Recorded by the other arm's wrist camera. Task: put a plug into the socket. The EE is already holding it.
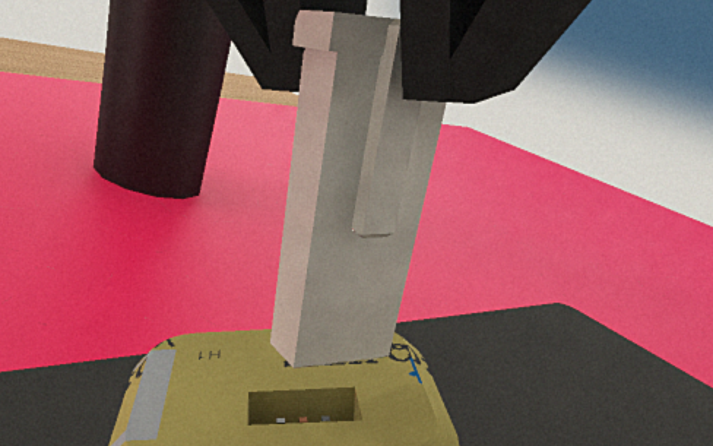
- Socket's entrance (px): (302, 405)
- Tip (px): (328, 352)
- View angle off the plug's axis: 64 degrees
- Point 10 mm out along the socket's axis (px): (301, 300)
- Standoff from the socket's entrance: 4.7 mm
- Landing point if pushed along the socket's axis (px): (328, 398)
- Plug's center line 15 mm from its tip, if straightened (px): (330, 168)
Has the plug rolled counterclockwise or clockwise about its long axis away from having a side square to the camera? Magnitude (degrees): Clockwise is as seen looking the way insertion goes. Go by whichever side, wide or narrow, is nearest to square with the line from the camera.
33 degrees counterclockwise
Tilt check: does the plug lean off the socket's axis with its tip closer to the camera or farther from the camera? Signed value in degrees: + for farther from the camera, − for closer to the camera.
-3
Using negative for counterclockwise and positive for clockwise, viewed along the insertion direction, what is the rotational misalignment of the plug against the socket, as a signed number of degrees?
-23°
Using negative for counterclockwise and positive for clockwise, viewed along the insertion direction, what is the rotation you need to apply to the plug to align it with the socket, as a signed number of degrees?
+23°
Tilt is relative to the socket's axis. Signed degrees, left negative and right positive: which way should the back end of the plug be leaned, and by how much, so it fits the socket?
-8°
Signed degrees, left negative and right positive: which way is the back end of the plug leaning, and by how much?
+8°
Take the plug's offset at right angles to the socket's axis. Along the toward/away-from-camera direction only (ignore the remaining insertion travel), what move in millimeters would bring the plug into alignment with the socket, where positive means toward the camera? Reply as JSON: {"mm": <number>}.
{"mm": 1.0}
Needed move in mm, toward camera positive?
1.0 mm
